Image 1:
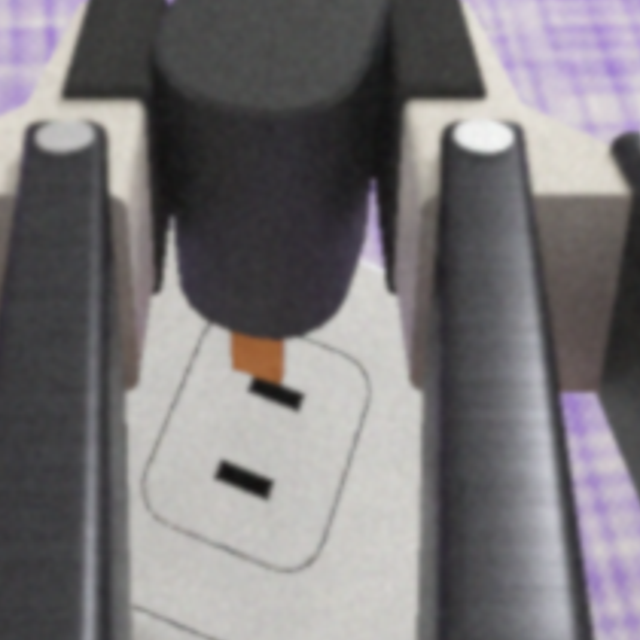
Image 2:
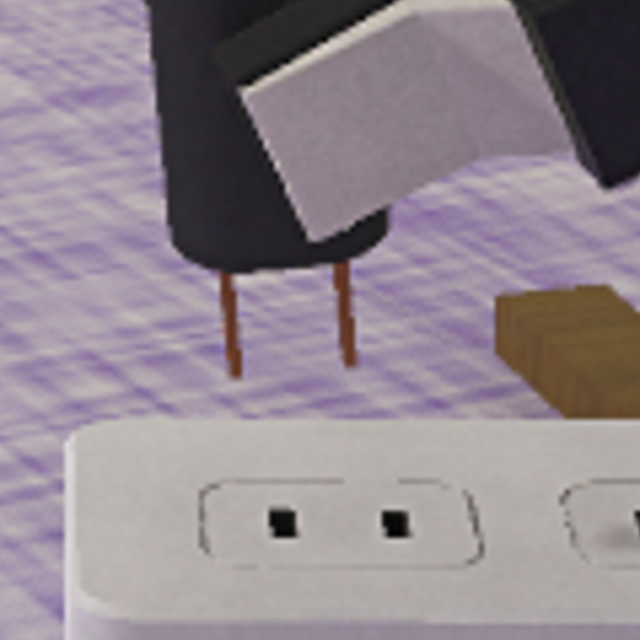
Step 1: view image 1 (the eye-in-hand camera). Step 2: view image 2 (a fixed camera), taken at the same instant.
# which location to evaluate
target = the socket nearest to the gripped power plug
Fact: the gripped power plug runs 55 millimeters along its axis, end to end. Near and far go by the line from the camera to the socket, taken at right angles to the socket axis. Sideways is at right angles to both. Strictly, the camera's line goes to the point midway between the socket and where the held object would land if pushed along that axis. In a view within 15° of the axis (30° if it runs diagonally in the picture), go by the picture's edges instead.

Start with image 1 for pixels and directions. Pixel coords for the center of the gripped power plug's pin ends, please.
[274, 328]
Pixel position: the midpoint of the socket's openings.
[260, 435]
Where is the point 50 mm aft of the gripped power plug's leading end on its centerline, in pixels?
[274, 49]
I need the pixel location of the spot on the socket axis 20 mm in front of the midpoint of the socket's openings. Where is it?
[285, 383]
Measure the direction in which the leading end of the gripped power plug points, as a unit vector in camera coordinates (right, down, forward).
[0.00, 0.68, 0.73]
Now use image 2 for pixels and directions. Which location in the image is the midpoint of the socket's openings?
[339, 523]
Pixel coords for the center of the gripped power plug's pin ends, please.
[291, 360]
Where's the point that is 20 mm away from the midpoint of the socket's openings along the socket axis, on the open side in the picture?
[340, 355]
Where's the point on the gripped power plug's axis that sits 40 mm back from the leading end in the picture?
[263, 46]
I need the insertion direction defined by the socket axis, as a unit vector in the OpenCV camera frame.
[0.01, 0.98, 0.18]
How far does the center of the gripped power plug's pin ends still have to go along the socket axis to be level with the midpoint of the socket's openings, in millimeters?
20.8 mm
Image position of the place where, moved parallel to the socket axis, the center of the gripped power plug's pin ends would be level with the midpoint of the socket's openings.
[290, 536]
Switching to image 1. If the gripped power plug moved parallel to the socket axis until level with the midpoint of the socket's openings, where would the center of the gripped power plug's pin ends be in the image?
[249, 387]
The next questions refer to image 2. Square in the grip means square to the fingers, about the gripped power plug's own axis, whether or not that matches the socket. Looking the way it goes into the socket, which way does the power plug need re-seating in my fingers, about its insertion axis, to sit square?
Counterclockwise
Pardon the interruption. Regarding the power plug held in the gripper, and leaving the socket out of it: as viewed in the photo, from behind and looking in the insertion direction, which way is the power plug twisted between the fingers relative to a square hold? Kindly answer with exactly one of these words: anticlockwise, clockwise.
clockwise
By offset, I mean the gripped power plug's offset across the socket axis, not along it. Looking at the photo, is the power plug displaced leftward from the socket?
Yes
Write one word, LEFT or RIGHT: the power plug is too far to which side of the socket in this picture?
LEFT
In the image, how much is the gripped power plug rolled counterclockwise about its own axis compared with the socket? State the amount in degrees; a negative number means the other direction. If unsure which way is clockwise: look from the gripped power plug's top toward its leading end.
+1
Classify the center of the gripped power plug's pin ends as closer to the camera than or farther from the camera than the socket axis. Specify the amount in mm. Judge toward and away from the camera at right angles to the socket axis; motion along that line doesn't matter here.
closer, 4.0 mm
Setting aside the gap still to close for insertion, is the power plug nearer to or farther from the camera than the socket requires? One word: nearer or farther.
nearer
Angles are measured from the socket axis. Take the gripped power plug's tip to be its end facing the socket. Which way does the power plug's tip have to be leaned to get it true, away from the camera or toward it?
Toward
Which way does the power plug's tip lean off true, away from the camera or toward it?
Away
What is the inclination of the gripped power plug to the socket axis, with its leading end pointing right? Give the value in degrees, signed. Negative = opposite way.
+4
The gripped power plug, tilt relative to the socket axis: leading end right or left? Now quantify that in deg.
right, 4°
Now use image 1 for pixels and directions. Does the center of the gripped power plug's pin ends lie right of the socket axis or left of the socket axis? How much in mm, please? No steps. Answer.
left, 4.0 mm
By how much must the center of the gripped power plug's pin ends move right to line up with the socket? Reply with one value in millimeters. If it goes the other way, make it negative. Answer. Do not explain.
+4.0
